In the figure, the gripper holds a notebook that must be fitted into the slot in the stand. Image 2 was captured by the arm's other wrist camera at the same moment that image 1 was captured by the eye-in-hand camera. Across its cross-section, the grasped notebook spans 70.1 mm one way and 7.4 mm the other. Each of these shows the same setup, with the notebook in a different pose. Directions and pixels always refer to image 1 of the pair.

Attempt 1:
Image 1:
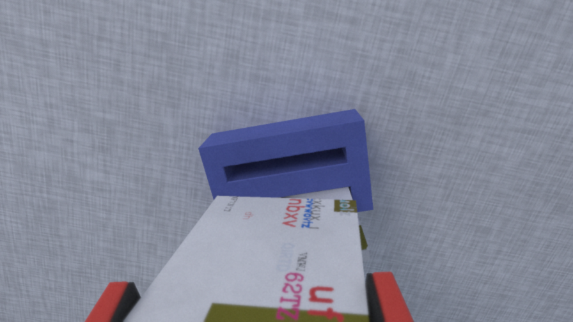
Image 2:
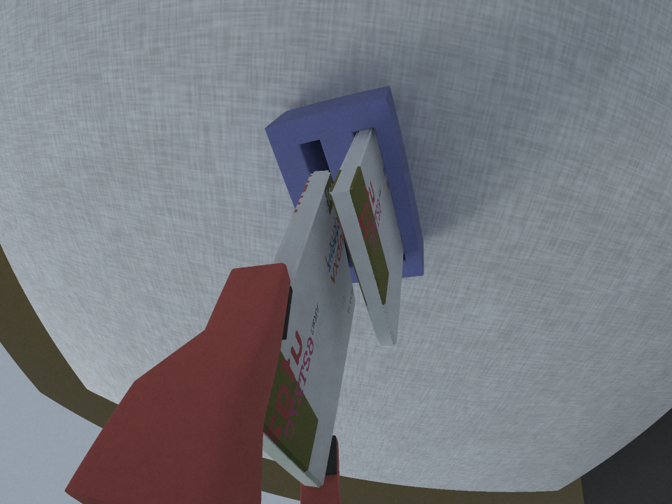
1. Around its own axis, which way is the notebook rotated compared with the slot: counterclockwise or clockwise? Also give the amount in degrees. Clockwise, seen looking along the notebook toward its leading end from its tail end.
clockwise, 8°
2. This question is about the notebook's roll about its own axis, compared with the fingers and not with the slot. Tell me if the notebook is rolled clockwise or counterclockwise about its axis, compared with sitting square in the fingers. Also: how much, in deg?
0°
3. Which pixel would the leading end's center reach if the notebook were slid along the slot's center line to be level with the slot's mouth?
[287, 178]
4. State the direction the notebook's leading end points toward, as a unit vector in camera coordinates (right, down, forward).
[0.13, -0.37, 0.92]

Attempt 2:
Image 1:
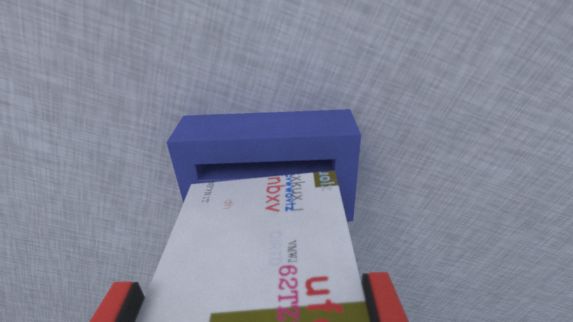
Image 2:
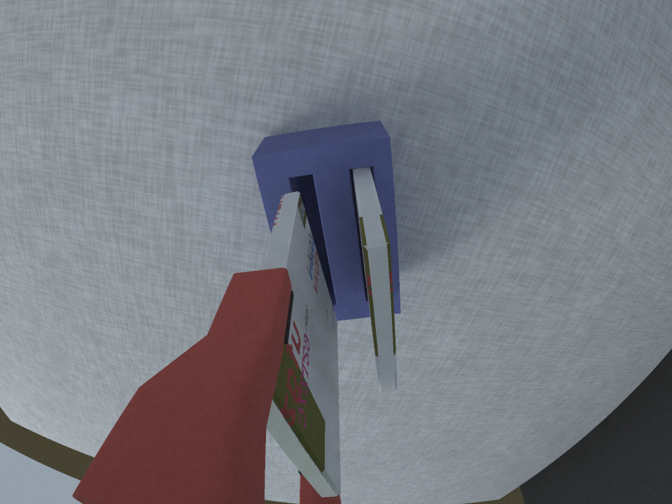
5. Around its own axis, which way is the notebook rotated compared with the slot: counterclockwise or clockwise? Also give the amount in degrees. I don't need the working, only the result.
counterclockwise, 4°
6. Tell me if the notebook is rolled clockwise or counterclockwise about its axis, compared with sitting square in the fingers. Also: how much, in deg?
counterclockwise, 4°
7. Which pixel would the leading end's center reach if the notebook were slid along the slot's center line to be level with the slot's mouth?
[265, 168]
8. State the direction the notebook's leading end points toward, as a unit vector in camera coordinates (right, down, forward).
[-0.02, -0.55, 0.84]

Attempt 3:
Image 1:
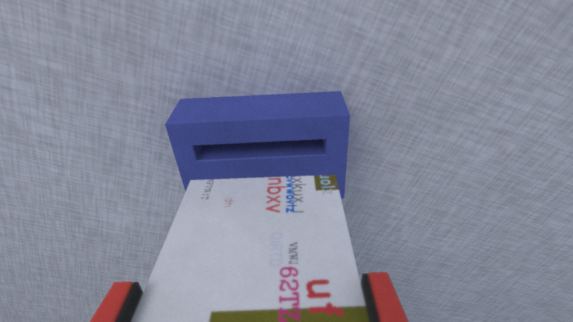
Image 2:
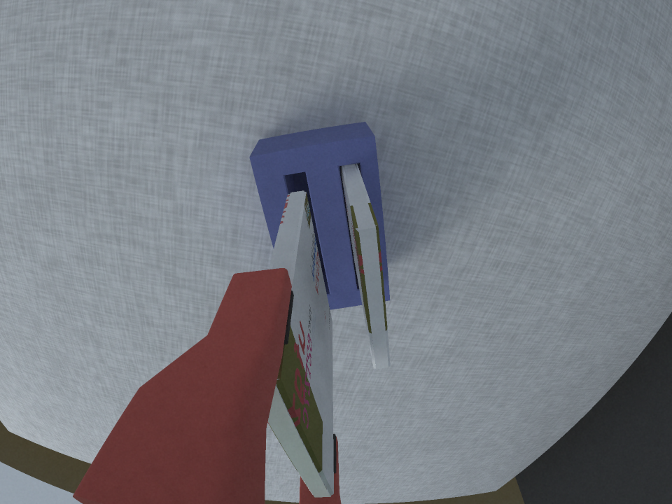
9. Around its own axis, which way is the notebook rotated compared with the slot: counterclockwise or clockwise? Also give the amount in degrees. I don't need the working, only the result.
0°
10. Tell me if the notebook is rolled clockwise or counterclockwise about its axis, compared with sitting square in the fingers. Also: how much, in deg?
0°
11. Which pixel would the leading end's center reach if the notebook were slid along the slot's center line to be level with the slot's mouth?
[265, 153]
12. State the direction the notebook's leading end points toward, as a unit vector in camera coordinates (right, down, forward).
[-0.02, -0.55, 0.84]

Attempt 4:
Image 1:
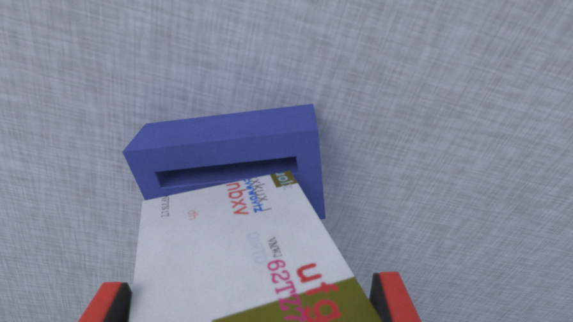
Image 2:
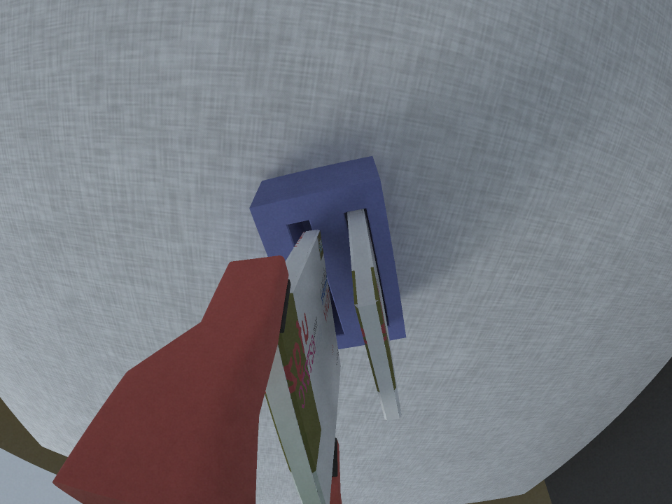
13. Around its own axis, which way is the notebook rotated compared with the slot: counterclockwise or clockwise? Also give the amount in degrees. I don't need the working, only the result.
clockwise, 5°
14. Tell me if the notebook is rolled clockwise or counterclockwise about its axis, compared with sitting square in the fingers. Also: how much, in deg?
0°
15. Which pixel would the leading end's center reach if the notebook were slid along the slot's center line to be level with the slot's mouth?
[224, 176]
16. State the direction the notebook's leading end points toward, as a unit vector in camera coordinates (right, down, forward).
[-0.31, -0.49, 0.81]
